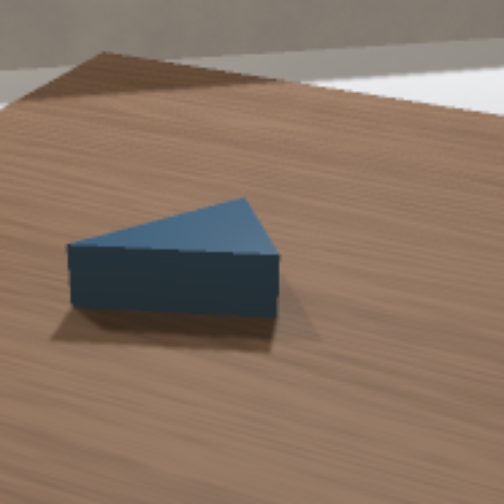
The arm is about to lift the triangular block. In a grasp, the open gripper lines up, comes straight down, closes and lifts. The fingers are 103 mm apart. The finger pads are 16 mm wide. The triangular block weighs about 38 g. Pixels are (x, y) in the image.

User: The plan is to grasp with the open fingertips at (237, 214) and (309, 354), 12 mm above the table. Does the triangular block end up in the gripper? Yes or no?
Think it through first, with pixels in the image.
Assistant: Way in: clear.
The fingers overlap it by 14 mm from their tips.
Width at the pads: 46 mm
Once gripped, the pads press on it head-on.
Weight: about 38 g
Center of mass: (198, 262), 21 mm horizontally from the middle of where it's gripped
The pads can hold that.
Answer: Yes
